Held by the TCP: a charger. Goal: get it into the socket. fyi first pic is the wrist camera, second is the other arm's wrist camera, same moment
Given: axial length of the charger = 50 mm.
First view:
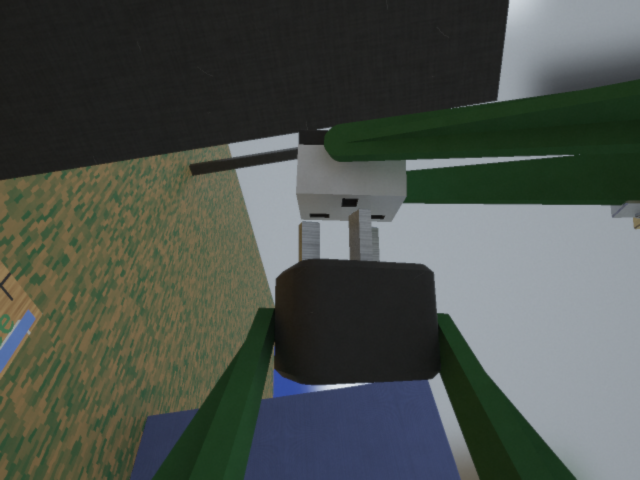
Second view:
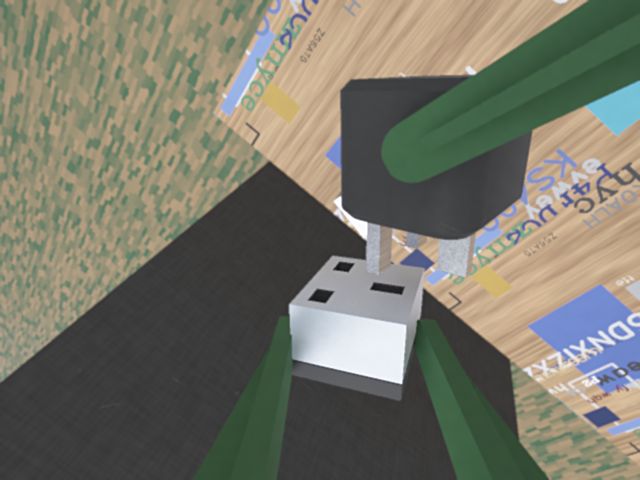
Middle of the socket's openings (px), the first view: [348, 209]
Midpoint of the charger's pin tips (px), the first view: [349, 217]
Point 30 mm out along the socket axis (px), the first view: [347, 288]
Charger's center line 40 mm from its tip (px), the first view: [353, 343]
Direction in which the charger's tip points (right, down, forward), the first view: [-0.01, -0.97, 0.22]
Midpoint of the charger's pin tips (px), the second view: [428, 265]
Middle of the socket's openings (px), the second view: [363, 284]
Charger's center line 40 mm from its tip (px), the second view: [439, 118]
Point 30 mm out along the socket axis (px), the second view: [366, 187]
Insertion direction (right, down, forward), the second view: [0.01, 0.94, 0.34]
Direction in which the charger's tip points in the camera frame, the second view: [0.03, 0.93, 0.38]
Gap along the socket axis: 9 mm
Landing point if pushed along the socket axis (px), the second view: [425, 293]
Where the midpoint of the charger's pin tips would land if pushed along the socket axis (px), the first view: [350, 192]

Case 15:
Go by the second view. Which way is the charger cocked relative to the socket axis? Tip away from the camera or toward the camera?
Away

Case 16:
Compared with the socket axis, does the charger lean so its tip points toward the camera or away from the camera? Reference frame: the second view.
Away

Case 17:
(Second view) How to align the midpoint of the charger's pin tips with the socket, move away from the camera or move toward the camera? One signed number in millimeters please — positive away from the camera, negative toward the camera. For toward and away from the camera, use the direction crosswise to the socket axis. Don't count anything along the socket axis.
3

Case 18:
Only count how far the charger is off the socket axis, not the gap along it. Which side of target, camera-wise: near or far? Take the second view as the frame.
Near.

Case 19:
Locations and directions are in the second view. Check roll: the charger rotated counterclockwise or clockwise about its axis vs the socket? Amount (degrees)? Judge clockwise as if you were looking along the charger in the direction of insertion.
Clockwise, 20 degrees

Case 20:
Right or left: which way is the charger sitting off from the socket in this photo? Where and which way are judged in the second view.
right

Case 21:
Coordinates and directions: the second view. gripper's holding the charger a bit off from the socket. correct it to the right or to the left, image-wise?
to the left

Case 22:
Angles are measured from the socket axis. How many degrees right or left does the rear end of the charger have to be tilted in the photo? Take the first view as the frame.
2° left.

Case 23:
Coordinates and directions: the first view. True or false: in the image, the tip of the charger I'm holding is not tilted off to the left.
False
